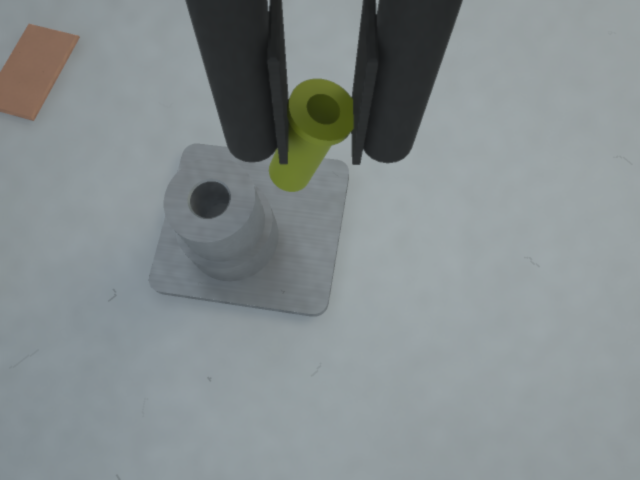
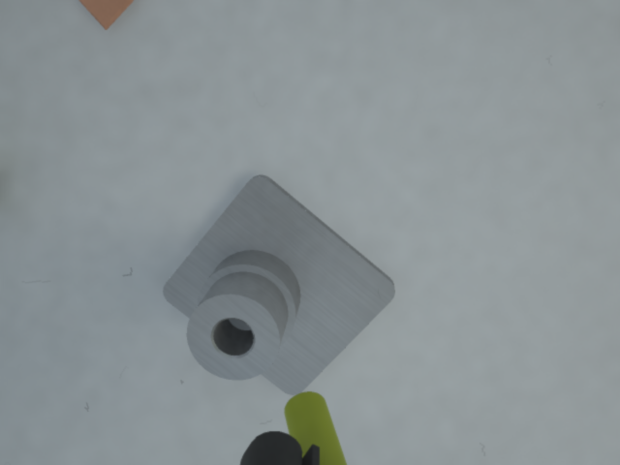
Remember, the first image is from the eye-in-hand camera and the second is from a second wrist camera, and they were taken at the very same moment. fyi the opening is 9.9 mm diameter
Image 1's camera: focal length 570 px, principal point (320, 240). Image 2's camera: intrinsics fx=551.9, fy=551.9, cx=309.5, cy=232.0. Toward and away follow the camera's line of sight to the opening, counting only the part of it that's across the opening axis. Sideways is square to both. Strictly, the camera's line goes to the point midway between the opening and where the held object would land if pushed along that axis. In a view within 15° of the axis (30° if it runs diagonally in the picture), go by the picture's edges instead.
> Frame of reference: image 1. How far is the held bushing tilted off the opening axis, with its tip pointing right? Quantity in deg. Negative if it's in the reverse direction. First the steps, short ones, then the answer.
Tip at (289, 172)
20 mm back along its center line: (313, 127)
If it were straight, that would be at (277, 125)
The difference has a component of 32.4 px right
At about 5.15 px/mm, that's 32.4 / 5.15 = 6.3 mm
Its rear end leans asin(6.3 / 20) = 18° that way, so its tip points left
=> -18
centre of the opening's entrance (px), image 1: (209, 198)
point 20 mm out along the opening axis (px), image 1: (185, 161)
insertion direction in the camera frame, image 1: [0.07, 0.33, 0.94]
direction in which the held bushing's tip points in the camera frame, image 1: [-0.28, 0.32, 0.90]
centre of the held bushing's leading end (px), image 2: (305, 408)
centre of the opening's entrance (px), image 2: (232, 338)
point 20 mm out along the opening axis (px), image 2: (211, 382)
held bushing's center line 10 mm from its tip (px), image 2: (315, 442)
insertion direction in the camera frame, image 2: [0.09, -0.28, 0.96]
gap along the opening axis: 12.0 mm
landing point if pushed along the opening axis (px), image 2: (310, 379)
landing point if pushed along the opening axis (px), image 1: (295, 194)
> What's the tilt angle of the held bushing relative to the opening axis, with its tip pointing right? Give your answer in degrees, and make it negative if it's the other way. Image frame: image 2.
-20
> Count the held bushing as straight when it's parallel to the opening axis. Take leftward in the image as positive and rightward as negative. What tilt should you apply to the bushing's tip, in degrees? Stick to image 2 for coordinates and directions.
-20°
